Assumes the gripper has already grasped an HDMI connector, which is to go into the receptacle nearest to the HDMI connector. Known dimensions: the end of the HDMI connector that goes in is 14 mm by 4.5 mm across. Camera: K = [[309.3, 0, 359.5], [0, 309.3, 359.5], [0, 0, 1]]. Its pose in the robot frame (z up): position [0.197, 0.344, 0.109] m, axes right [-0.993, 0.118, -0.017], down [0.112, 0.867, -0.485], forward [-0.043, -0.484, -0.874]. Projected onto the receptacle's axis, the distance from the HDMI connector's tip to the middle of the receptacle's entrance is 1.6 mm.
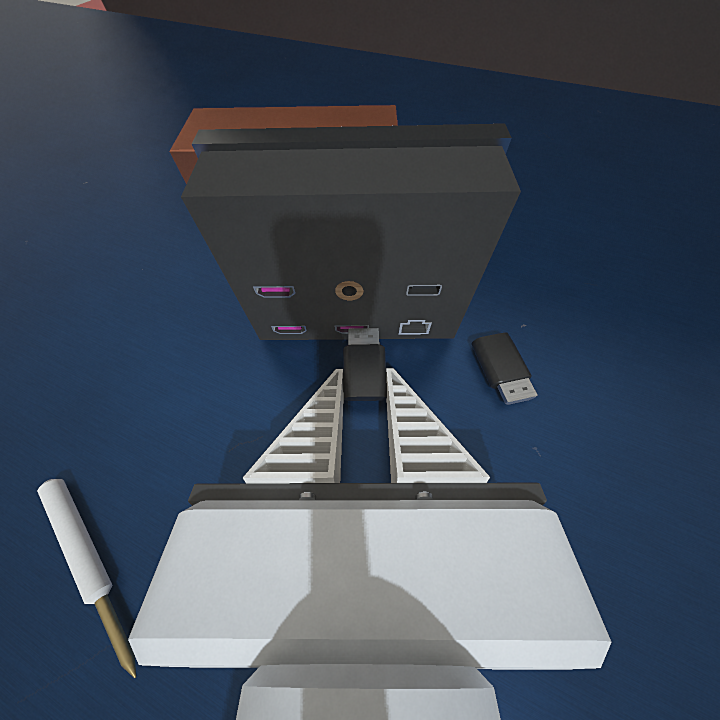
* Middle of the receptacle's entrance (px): (351, 329)
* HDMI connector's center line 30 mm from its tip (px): (365, 391)
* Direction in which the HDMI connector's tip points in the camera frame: [-0.02, -0.93, 0.36]
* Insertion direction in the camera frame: [0.00, -0.87, 0.49]
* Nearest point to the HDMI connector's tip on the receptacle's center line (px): (351, 332)
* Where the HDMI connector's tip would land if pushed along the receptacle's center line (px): (363, 327)
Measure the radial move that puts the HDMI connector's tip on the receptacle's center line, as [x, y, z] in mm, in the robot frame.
[5.6, -0.7, -1.4]
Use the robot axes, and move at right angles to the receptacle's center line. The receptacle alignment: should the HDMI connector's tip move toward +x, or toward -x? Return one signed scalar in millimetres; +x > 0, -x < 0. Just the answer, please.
5.6
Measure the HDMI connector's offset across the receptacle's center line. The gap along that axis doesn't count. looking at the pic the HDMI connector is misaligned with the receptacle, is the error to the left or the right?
to the right
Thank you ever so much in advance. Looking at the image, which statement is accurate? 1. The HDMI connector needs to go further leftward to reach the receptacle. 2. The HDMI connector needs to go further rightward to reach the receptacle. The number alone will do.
1
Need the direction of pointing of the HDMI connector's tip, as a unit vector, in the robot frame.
[-0.10, -0.99, 0.14]
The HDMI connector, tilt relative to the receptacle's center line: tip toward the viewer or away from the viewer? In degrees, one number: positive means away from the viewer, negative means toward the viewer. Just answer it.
-8
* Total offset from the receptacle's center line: 5.8 mm
